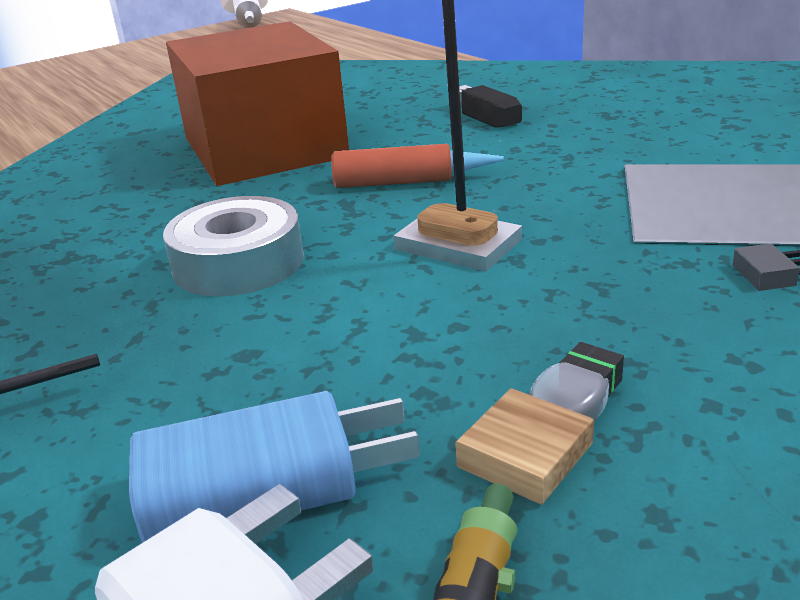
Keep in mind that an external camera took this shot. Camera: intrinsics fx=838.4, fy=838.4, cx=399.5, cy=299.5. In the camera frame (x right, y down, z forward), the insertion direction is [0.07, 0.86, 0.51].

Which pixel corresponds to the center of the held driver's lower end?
(461, 209)
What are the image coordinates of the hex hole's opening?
(471, 219)
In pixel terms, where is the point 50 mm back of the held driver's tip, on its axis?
(451, 54)
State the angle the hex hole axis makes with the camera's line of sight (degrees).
65°
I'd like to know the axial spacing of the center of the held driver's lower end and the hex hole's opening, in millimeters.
7 mm
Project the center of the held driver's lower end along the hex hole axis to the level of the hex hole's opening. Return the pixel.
(462, 228)
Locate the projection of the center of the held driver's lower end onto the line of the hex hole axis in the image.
(470, 200)
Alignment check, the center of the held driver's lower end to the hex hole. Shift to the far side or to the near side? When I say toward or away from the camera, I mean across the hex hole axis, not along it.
far side
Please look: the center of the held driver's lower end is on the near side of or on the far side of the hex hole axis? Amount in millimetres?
near side, 7 mm
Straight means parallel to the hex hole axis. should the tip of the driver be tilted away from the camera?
no
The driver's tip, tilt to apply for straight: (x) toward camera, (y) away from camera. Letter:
x
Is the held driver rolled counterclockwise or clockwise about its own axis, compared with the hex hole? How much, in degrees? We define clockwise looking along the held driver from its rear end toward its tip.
Can't tell exactly from this view: somewhere between 27° clockwise and 17° counterclockwise. I'd look again from closer, or from another side.
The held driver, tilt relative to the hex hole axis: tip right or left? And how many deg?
right, 1°
